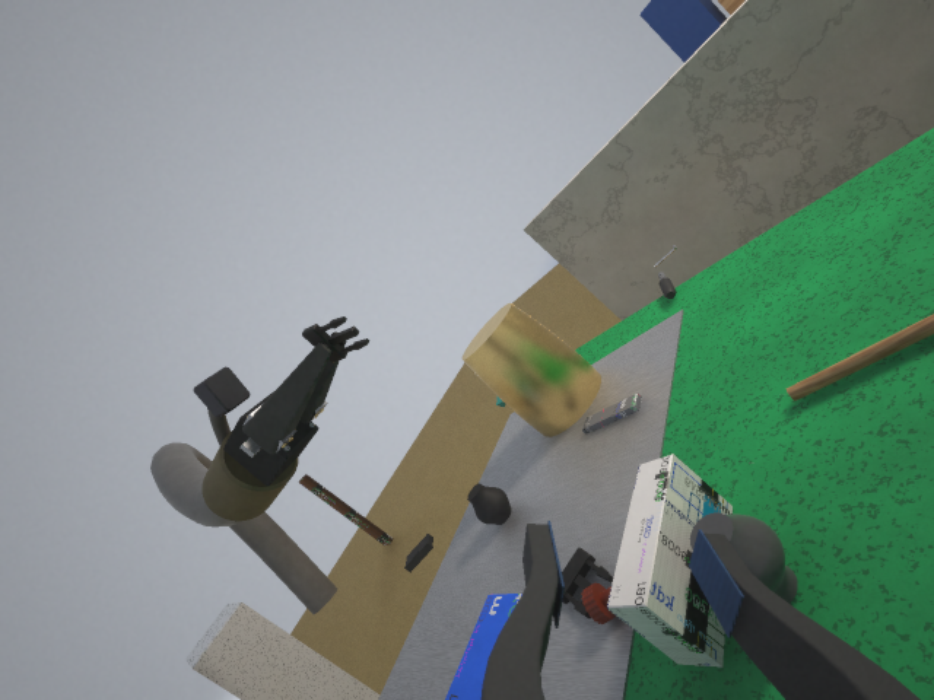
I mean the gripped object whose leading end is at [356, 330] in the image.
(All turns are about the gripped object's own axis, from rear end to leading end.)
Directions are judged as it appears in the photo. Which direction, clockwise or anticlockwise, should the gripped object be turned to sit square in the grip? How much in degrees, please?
clockwise, 20°
